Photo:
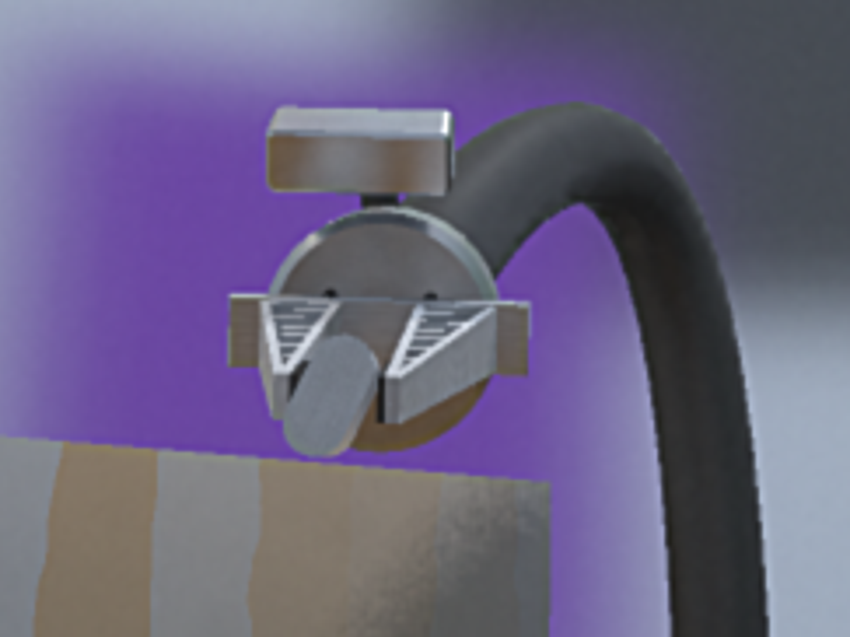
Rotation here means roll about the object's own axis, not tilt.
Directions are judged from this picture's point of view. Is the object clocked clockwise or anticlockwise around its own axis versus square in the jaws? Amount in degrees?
clockwise, 24°
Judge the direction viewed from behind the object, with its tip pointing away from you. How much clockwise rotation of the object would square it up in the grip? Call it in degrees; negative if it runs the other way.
24
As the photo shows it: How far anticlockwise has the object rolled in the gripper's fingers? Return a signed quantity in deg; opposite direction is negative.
-24
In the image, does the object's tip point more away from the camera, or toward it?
toward
